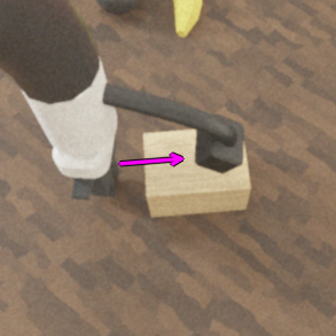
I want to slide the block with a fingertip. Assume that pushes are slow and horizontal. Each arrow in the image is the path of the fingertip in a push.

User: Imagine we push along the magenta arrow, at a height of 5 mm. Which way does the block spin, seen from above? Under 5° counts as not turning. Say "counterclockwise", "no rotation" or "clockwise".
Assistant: clockwise
